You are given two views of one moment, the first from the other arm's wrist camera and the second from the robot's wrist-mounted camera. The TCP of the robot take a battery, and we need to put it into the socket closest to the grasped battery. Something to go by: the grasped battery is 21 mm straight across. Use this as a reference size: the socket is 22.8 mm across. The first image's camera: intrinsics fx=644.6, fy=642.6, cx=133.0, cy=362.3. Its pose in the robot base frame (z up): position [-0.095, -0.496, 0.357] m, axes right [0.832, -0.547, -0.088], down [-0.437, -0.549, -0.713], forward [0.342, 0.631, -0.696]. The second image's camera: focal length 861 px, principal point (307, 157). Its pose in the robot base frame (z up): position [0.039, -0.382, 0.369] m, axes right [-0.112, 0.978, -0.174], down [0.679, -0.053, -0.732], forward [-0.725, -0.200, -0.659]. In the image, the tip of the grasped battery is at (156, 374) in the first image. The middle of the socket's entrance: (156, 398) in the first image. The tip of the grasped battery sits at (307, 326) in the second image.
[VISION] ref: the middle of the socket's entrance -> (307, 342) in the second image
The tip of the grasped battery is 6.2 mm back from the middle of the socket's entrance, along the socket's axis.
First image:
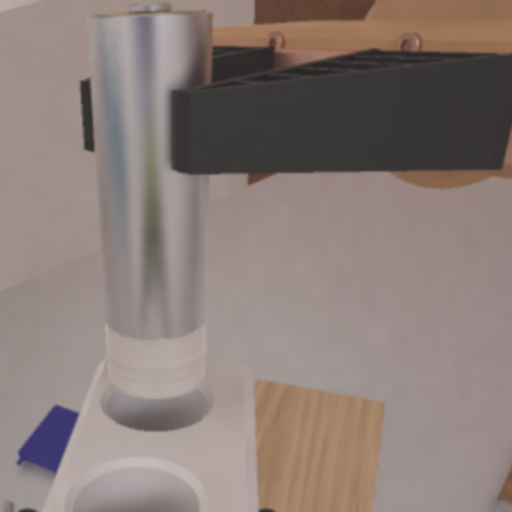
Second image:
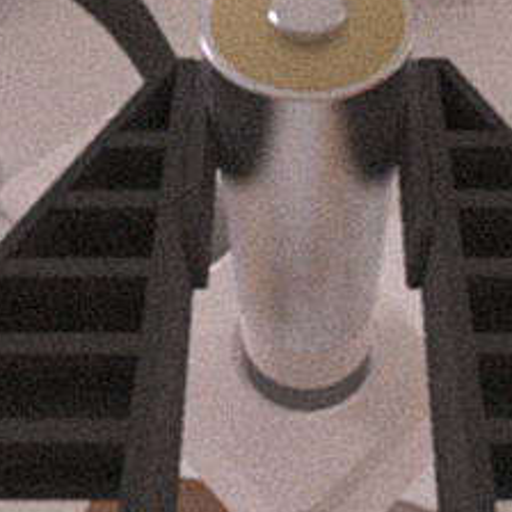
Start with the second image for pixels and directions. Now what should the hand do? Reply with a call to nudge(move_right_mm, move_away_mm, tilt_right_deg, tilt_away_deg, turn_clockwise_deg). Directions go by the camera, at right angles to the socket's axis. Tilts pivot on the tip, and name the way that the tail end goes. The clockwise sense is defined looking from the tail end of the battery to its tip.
nudge(0.0, 0.0, 0, 0, 0)
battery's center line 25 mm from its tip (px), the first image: (154, 267)
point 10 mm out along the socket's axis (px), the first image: (156, 359)
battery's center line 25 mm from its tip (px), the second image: (307, 249)
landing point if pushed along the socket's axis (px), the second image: (307, 342)
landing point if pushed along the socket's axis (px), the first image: (156, 398)
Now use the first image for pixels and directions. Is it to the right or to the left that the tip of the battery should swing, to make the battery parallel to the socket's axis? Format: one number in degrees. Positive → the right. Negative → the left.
0
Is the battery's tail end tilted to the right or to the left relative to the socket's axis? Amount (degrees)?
0 degrees
